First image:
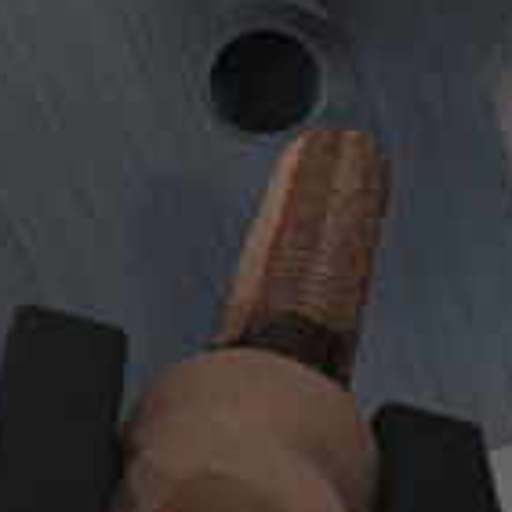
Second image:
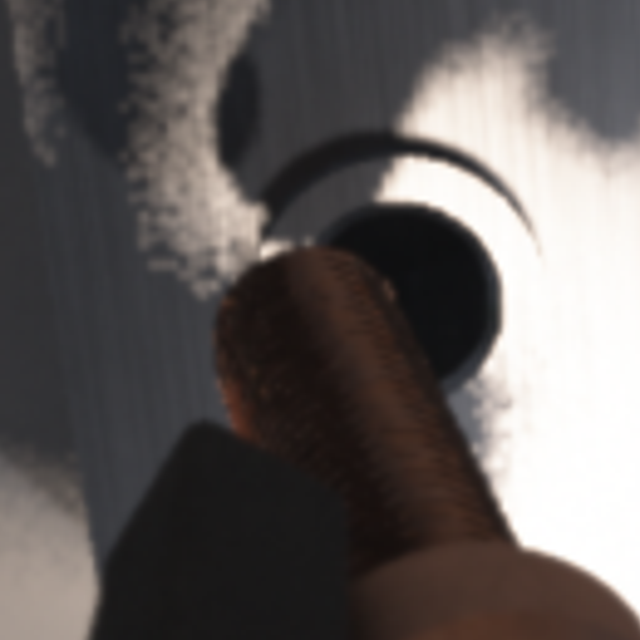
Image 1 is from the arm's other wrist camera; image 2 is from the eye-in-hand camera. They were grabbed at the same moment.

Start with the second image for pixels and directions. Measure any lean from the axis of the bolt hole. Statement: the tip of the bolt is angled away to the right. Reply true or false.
false
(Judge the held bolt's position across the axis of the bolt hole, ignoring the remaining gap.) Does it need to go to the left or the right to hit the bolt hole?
right
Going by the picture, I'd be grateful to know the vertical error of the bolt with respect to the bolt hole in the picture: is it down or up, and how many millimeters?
Up, 3.0 mm
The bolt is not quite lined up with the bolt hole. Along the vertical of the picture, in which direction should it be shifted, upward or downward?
Downward
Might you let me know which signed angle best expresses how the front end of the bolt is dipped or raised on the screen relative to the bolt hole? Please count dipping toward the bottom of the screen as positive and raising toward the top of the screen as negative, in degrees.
-5°
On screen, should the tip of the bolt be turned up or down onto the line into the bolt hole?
down
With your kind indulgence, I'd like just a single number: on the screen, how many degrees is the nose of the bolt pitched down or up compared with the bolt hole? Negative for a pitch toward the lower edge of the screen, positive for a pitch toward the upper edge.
+5°
